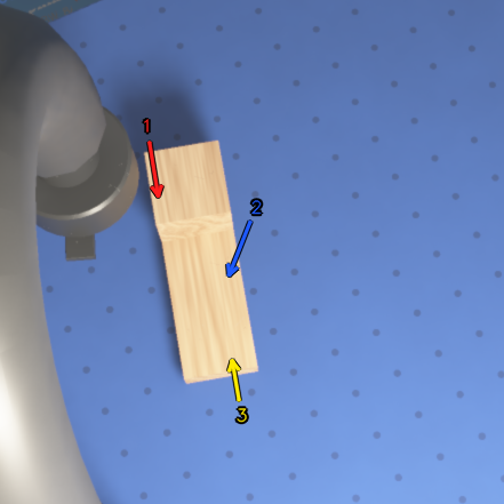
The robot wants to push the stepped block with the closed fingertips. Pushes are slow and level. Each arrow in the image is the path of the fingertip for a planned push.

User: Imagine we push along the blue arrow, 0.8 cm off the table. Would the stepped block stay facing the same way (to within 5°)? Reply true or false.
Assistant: false
